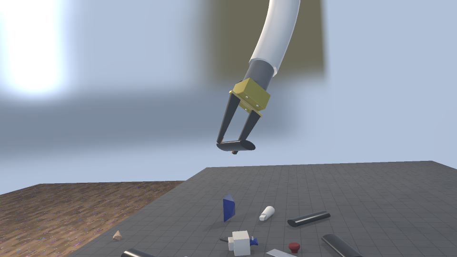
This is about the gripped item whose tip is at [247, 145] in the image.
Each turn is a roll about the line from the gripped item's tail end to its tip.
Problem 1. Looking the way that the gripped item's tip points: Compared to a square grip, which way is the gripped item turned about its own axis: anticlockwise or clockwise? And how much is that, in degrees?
clockwise, 10.8 degrees
